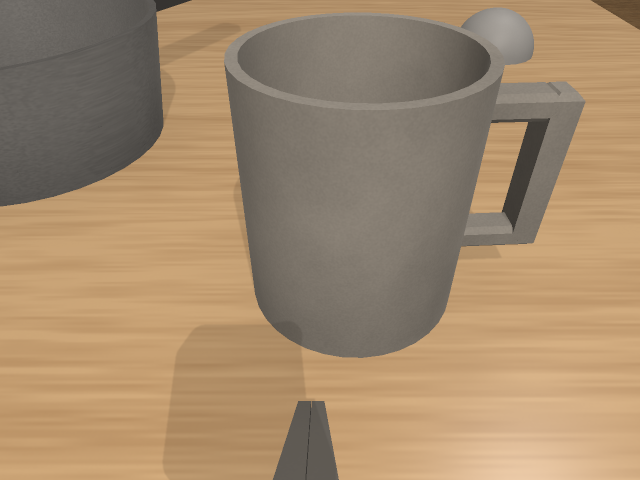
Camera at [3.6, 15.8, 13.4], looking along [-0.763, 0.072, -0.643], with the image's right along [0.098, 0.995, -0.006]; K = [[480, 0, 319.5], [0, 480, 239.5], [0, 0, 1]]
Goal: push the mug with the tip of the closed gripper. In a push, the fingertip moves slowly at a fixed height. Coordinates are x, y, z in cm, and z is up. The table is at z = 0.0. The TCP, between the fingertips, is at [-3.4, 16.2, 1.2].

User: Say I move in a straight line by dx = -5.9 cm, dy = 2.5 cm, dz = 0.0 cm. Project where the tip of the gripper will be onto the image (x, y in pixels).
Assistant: [366, 263]

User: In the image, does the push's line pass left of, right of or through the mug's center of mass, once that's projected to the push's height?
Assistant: Through it

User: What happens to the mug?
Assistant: It slides along with almost no turn.

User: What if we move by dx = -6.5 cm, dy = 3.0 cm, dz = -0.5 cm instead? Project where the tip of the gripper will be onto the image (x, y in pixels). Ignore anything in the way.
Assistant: [373, 262]

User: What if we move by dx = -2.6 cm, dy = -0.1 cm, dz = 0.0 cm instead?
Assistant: [302, 341]

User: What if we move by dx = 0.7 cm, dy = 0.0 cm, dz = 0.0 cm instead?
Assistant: [313, 442]

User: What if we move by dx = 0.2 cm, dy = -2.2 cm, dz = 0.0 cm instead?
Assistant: [228, 432]

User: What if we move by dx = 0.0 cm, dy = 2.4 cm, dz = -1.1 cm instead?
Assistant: [392, 428]

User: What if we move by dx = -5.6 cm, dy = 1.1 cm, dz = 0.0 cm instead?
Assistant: [328, 273]
